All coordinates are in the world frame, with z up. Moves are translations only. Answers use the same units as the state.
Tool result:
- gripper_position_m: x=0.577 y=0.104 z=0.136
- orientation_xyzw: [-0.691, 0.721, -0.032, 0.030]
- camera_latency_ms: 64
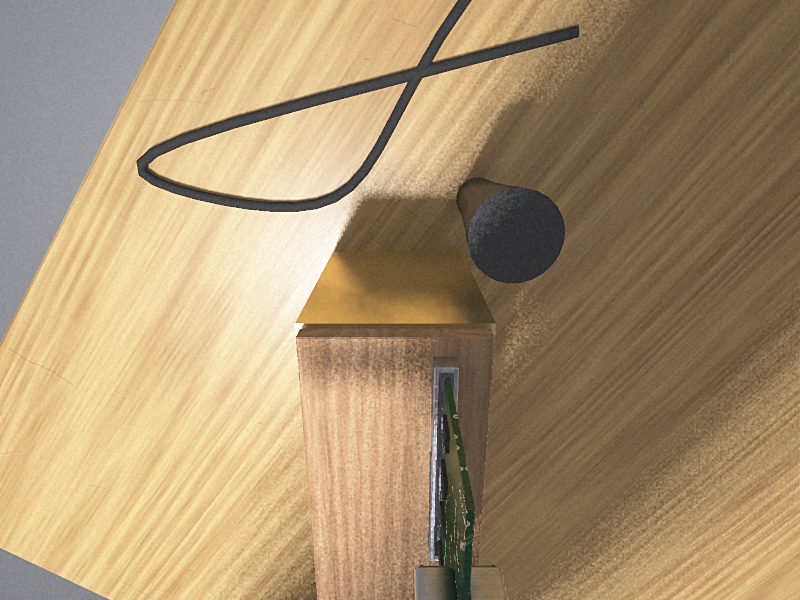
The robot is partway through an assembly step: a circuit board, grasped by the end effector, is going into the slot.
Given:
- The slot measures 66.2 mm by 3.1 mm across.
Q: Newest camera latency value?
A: 64 ms
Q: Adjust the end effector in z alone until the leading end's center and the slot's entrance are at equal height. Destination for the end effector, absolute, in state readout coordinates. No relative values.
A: x=0.577 y=0.104 z=0.136
